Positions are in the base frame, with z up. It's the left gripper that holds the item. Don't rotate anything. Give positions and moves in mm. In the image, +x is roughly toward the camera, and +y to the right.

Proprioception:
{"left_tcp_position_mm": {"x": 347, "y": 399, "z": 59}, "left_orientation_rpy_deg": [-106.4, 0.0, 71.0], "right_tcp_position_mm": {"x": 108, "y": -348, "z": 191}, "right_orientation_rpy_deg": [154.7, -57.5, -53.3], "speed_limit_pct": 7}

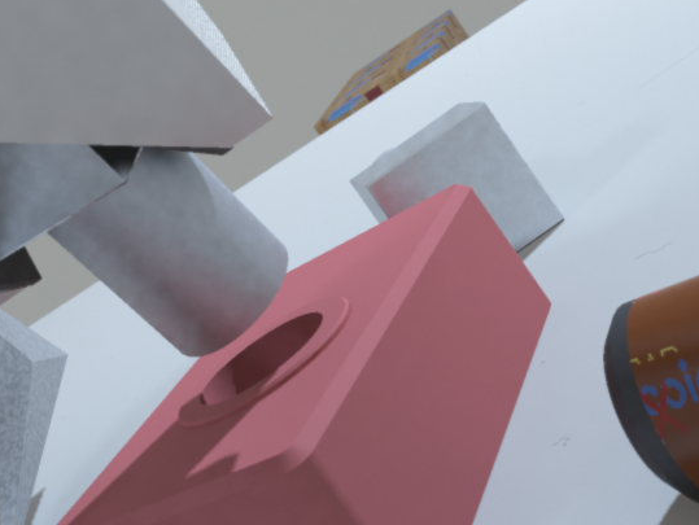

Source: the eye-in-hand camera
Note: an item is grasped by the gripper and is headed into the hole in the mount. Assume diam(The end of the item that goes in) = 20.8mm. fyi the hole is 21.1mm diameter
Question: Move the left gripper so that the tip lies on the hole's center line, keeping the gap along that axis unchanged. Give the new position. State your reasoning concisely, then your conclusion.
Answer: Now at {"x": 347, "y": 399, "z": 59}
Move by {"x": 0, "y": -2, "z": 0}
x: 347 + 0 = 347
y: 399 - 2 = 397
z: 59 + 0 = 59
So: {"x": 347, "y": 397, "z": 59}
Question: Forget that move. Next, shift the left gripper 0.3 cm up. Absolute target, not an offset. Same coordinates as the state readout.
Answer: {"x": 347, "y": 399, "z": 62}
